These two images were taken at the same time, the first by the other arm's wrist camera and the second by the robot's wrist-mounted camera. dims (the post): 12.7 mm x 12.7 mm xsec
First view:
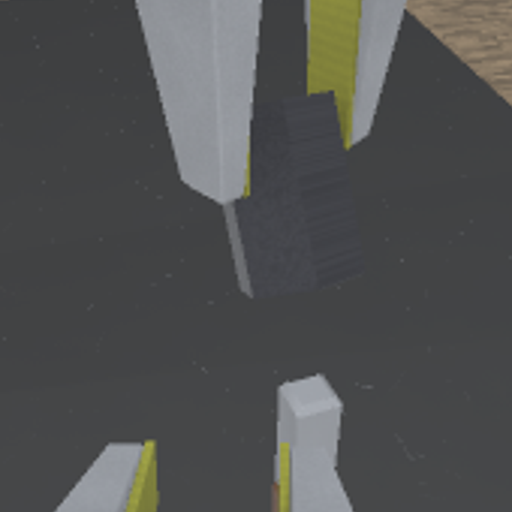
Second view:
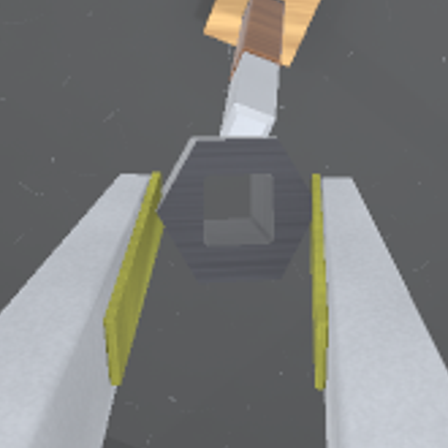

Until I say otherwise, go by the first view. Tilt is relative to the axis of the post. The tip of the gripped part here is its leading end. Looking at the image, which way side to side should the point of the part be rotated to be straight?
Left
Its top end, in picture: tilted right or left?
left
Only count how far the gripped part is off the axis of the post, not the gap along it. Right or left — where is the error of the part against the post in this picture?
Left
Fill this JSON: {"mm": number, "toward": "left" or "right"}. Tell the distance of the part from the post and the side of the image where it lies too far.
{"mm": 3.9, "toward": "left"}
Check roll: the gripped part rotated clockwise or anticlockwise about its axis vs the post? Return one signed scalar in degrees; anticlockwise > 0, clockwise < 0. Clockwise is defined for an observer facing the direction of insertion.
22
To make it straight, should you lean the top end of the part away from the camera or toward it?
toward
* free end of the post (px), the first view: (310, 390)
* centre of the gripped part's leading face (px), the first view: (302, 282)
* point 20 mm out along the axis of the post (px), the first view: (315, 330)
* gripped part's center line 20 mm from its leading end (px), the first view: (285, 196)
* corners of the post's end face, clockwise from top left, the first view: (284, 382), (320, 372), (338, 398), (300, 408)
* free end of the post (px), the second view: (246, 131)
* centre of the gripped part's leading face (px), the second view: (224, 191)
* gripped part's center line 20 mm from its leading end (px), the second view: (230, 199)
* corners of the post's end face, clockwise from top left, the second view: (236, 109), (270, 123), (257, 152), (222, 140)
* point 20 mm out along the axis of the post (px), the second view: (241, 169)
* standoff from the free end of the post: 34.6 mm
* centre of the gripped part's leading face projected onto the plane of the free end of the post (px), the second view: (235, 123)
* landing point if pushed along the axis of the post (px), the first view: (295, 390)
